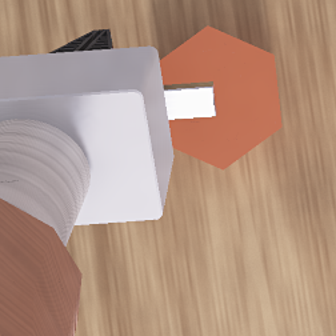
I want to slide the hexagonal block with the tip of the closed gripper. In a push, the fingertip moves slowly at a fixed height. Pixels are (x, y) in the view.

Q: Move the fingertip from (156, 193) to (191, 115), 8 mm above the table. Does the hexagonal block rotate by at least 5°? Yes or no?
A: Yes
